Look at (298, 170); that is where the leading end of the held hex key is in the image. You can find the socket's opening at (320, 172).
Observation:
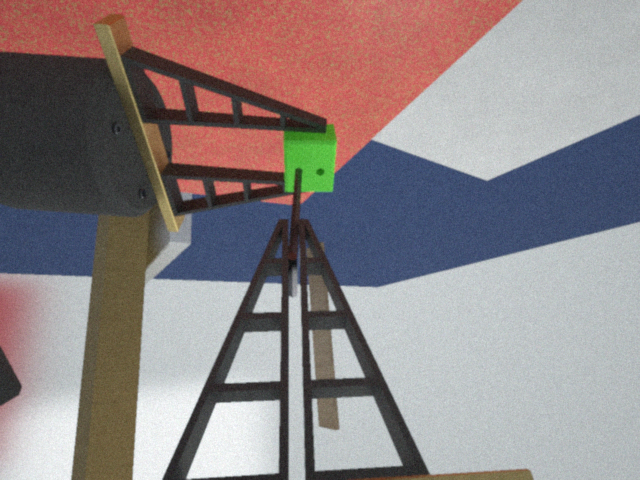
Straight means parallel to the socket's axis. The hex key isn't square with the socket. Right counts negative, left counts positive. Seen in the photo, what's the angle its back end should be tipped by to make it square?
-3°

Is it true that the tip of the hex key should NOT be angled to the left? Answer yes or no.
no

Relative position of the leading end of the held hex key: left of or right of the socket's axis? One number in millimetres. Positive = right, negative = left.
-10

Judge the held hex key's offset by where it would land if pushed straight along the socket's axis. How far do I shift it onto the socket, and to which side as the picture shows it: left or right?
10 mm to the right

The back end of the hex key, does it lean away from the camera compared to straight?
No

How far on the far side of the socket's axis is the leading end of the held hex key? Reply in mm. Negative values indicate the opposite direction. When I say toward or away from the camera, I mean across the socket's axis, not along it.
-4

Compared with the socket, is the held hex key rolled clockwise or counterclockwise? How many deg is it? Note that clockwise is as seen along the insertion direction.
Can't tell exactly from this view: probably between 24° clockwise and 11° counterclockwise. A closer look or another angle would help.
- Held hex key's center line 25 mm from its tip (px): (296, 205)
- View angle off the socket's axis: 35°
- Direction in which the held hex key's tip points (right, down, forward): [0.00, -0.70, 0.72]
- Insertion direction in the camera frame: [-0.06, -0.72, 0.69]
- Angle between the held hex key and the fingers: 7°
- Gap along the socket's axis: 4 mm
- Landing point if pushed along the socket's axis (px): (298, 166)
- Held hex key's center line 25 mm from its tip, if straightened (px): (300, 207)
